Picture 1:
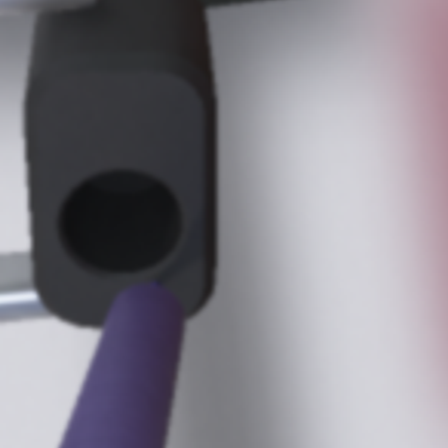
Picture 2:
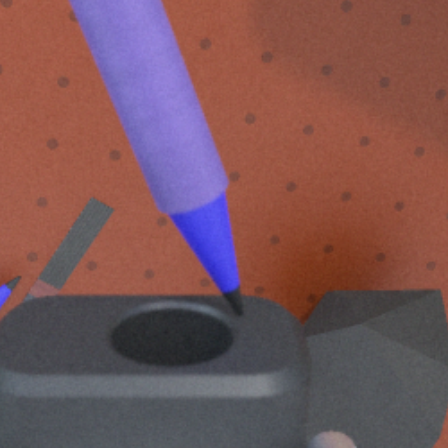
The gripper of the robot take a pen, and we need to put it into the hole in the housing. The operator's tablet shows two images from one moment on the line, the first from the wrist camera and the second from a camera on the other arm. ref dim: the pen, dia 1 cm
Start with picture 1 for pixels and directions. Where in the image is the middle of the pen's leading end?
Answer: [157, 284]

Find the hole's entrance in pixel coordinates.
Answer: [122, 225]

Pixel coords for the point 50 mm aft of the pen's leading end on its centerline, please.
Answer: [128, 392]

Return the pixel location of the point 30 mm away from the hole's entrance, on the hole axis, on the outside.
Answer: [121, 354]

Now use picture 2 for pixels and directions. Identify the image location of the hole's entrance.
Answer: [171, 331]

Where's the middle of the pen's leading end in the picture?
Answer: [240, 313]

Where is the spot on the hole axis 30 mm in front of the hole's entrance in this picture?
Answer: [170, 118]

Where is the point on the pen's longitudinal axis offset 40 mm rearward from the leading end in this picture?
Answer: [136, 52]

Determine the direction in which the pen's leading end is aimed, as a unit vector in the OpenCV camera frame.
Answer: [0.34, 0.82, 0.46]

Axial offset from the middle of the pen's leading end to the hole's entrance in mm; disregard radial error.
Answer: 0.3 mm

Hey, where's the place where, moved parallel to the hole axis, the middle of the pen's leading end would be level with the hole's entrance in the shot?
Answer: [240, 315]

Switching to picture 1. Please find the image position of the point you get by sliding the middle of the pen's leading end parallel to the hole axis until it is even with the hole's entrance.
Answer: [157, 283]

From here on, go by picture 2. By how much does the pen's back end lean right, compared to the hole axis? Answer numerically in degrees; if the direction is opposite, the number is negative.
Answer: -20

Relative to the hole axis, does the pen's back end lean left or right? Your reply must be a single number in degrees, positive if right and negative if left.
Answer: -20

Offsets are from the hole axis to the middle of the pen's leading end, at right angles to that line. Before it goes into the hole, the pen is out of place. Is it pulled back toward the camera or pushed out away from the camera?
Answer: Pushed out

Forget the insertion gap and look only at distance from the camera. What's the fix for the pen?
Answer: Move it toward the camera.

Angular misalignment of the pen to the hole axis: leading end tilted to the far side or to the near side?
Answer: far side

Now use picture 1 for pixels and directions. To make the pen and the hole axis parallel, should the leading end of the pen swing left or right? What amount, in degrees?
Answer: left, 4 deg

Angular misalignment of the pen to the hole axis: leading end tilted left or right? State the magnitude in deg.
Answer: right, 4 deg
